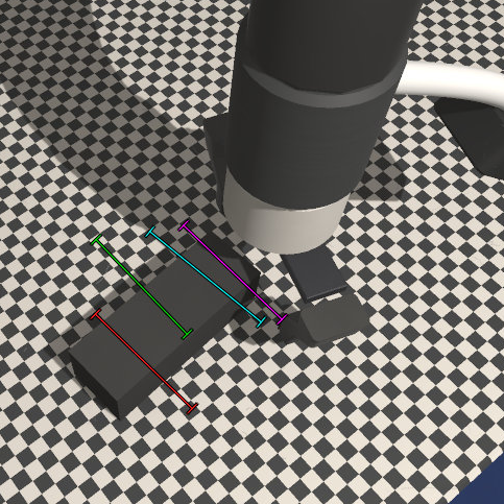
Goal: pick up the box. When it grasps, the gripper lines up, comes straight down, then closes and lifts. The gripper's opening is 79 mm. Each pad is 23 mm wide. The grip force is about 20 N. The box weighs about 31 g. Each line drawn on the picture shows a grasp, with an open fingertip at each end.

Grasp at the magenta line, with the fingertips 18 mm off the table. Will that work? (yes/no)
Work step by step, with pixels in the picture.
Open fingertips: (183, 225) and (281, 319)
Way in: clear.
The fingers overlap it by 14 mm from their tips.
Width at the pads: 37 mm
Once gripped, the pads press on it head-on.
Weight: about 31 g
Center of mass: (166, 323), 47 mm horizontally from the middle of where it's gripped
The pads can hold that.
Answer: yes
